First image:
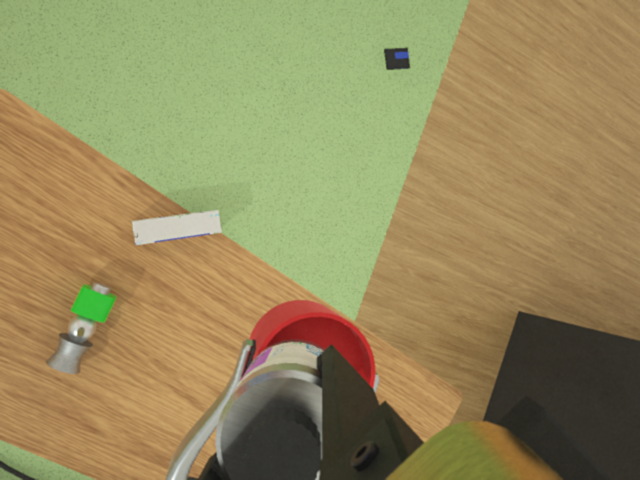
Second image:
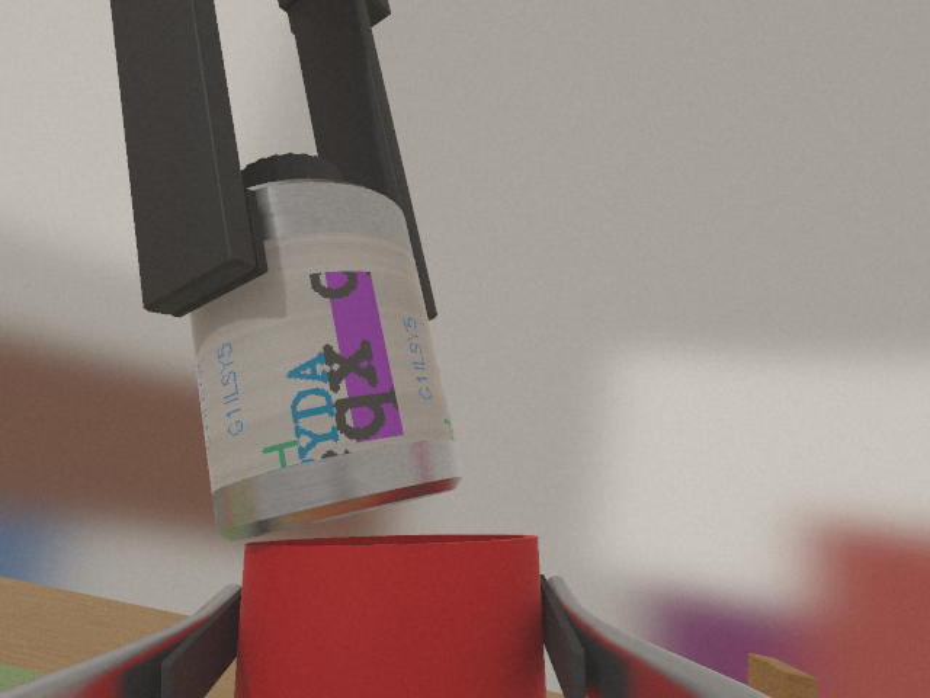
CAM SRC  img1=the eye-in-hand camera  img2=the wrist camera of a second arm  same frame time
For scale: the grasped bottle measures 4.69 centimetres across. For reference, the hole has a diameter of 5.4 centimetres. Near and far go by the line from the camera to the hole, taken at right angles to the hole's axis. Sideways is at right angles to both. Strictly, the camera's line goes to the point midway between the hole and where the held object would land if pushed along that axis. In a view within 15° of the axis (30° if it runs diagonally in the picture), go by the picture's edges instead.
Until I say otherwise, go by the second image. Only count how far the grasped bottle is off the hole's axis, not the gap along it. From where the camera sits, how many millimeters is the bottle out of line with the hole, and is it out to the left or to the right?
9.4 mm, to the left
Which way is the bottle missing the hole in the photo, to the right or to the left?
It's missing it to the left.
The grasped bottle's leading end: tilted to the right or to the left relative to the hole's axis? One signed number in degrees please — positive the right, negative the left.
12
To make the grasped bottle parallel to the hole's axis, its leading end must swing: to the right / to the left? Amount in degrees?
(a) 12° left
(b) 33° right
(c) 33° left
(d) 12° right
a
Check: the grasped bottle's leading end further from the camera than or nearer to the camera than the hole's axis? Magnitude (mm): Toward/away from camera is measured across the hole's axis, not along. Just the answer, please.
6.9 mm nearer
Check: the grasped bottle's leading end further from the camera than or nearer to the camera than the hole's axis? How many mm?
6.9 mm nearer
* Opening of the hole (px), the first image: x=315, y=374
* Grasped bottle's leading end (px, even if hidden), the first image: x=295, y=390
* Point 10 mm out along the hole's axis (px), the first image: x=320, y=380
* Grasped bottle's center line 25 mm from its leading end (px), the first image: x=292, y=408
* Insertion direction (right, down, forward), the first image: [-0.20, 0.00, 0.98]
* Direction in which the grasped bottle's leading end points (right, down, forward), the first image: [0.01, 0.03, 1.00]
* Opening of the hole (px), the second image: x=395, y=539
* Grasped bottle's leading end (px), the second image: x=347, y=514
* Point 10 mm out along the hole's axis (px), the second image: x=395, y=488
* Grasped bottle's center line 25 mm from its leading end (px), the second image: x=325, y=390
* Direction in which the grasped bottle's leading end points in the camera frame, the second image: [0.22, 0.95, -0.23]
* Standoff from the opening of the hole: 4.9 mm
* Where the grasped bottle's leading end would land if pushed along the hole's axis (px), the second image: x=347, y=541
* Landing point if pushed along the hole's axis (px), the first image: x=293, y=387
